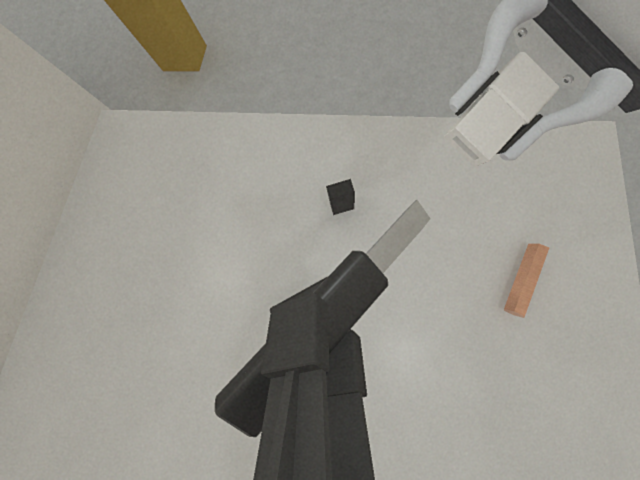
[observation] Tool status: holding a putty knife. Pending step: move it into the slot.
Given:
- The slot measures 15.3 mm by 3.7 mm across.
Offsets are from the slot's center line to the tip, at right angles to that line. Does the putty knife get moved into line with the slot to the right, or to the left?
left
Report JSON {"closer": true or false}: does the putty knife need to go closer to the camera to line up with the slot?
{"closer": true}
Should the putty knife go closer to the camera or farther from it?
Closer
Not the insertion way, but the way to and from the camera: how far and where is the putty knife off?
5.3 mm too far from the camera
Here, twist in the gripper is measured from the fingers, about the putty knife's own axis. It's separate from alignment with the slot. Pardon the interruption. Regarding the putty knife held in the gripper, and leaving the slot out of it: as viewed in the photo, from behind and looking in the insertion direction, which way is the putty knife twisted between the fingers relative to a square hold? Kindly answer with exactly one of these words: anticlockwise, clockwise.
anticlockwise
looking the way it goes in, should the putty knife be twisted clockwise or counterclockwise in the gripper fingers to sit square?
clockwise
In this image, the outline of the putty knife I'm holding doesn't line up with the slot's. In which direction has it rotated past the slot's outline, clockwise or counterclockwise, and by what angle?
Clockwise, 15°.
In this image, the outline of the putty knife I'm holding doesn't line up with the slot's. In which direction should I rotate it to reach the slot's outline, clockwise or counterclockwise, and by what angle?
Counterclockwise, 15°.
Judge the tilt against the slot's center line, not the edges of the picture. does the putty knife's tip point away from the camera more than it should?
yes
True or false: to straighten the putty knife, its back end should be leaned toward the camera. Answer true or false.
false
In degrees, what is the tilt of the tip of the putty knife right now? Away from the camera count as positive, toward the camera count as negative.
+10°
